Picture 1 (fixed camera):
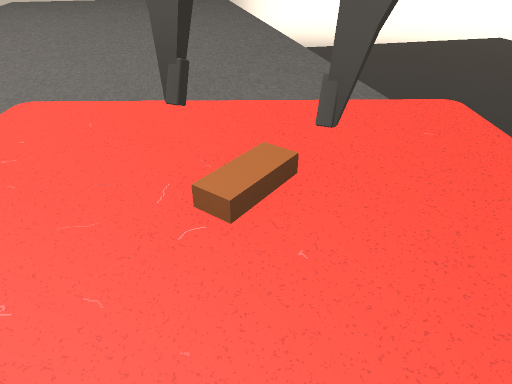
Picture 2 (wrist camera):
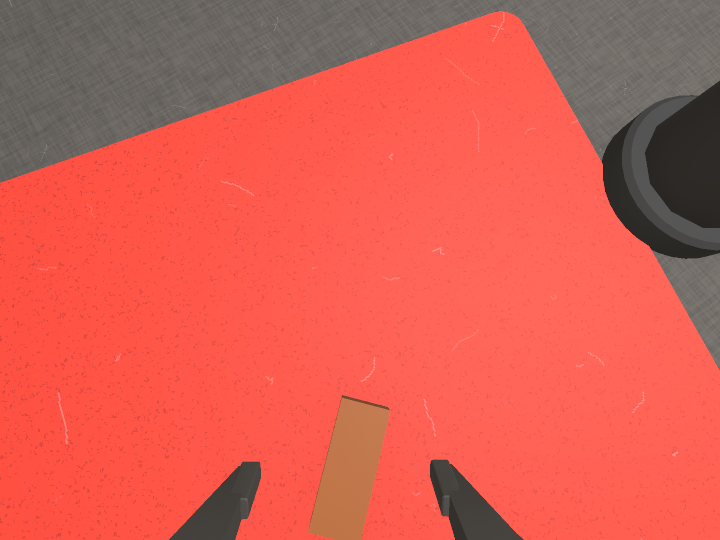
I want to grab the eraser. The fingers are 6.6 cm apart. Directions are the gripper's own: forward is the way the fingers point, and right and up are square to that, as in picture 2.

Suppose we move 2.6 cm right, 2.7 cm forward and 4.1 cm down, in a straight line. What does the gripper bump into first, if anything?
The eraser

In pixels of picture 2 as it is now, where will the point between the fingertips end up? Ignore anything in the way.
[401, 513]

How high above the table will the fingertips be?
0.5 cm

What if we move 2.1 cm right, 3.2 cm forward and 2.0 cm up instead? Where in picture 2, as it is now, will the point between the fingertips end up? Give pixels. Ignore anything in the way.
[391, 385]

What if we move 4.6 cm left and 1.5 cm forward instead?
[236, 448]

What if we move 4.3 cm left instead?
[235, 470]

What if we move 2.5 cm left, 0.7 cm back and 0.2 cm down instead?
[279, 486]

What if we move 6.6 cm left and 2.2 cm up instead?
[173, 417]

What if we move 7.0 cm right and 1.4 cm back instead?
[538, 491]

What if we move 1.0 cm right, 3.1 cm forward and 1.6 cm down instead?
[367, 459]
